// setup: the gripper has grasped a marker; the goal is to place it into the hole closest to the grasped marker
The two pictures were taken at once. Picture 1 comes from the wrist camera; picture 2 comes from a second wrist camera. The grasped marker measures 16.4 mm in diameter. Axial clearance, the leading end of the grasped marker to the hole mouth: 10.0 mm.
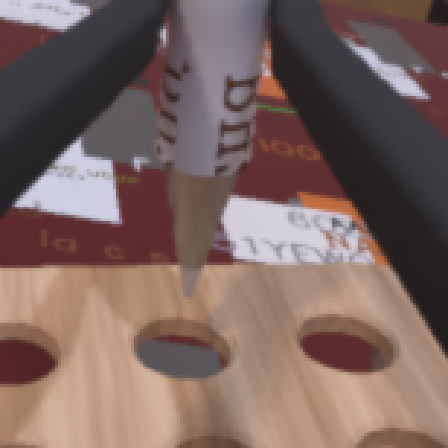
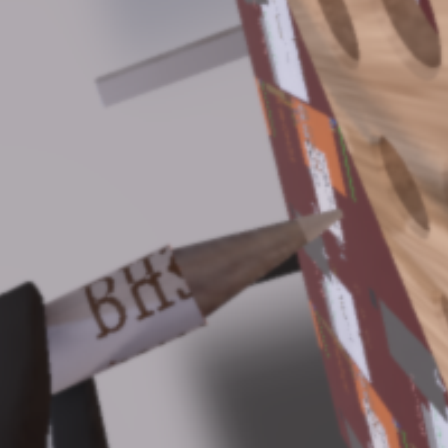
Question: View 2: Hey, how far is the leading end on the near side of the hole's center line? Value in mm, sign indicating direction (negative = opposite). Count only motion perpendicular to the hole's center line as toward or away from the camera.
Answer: 0
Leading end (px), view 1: (187, 296)
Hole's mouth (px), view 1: (182, 342)
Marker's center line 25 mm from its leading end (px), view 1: (200, 172)
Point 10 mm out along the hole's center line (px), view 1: (187, 296)
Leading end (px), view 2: (341, 212)
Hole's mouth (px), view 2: (398, 185)
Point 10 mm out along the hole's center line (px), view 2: (341, 212)
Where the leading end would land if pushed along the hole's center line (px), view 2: (398, 185)
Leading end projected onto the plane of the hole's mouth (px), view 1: (182, 342)
